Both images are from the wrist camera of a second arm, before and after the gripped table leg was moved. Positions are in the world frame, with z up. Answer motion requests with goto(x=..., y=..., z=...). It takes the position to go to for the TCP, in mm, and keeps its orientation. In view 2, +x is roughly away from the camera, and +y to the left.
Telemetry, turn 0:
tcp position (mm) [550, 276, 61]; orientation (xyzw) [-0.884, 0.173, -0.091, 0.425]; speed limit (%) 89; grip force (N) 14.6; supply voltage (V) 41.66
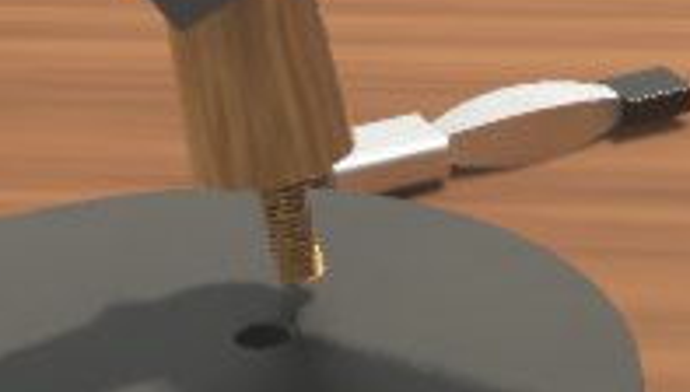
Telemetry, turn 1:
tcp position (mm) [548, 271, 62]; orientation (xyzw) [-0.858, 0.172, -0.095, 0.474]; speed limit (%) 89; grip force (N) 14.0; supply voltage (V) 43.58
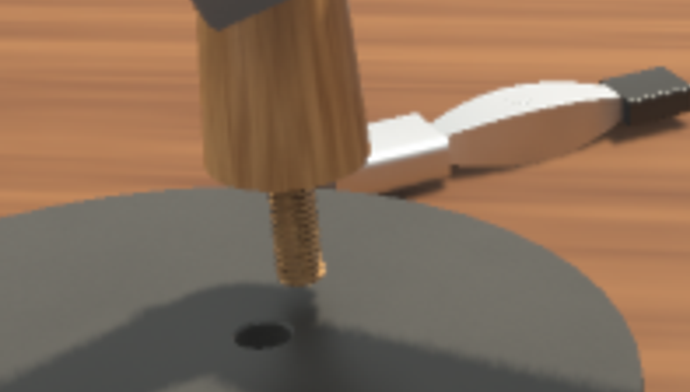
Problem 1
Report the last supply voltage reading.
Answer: 43.58 V
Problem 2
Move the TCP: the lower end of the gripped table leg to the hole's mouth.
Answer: goto(x=538, y=275, z=60)
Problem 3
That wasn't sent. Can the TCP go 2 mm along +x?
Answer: goto(x=550, y=271, z=62)
